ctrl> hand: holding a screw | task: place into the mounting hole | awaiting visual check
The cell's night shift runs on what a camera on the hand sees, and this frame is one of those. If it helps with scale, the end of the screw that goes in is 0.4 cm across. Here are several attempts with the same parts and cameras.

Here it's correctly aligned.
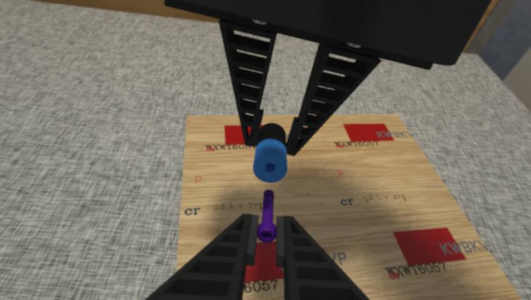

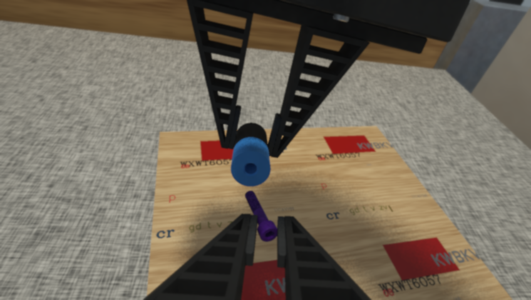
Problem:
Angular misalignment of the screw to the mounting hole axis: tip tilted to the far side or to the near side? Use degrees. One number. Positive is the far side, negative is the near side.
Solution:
-3.7

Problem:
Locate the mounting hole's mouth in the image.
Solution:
(250, 169)

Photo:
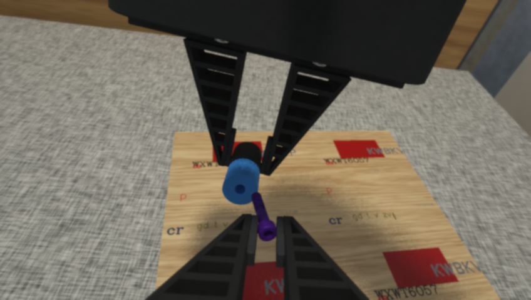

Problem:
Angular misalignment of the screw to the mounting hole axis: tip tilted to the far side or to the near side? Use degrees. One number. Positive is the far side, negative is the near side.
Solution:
4.0

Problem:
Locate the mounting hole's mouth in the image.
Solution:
(240, 190)

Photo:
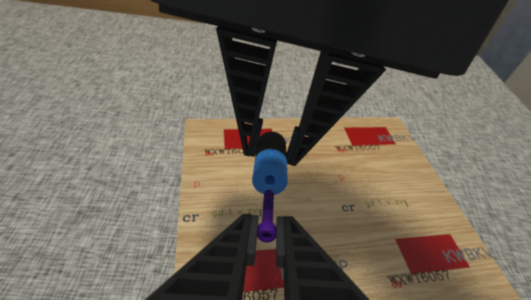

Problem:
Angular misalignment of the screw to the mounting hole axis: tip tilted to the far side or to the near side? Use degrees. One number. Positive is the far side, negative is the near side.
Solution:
0.0

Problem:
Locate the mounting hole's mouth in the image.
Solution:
(269, 180)

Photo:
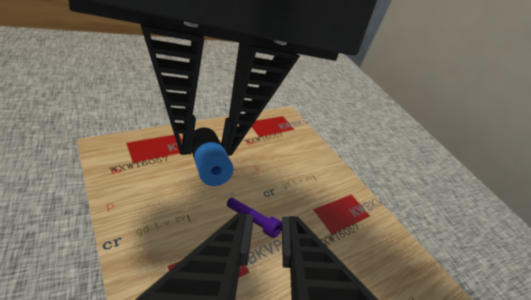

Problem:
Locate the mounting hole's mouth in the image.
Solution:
(216, 171)

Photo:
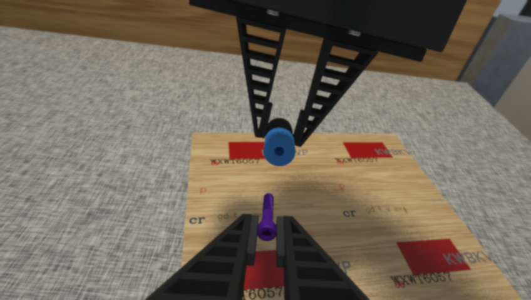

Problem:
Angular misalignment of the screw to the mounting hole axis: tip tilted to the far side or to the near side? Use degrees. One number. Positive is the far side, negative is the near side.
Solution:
0.0

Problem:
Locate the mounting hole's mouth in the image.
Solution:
(279, 151)

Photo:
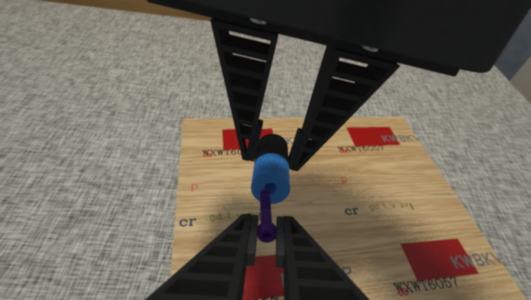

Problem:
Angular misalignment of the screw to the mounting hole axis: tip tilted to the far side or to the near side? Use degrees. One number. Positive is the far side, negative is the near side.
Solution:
-0.4

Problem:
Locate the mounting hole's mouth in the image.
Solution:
(270, 188)

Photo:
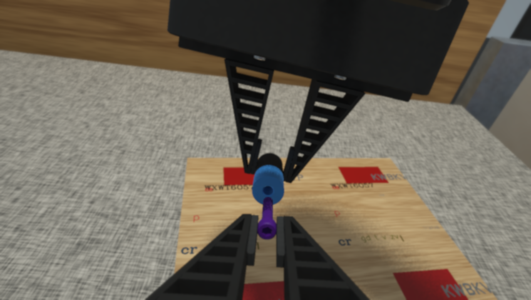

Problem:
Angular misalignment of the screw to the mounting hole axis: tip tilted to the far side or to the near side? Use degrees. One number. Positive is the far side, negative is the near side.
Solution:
3.4

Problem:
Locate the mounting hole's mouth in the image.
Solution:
(268, 191)
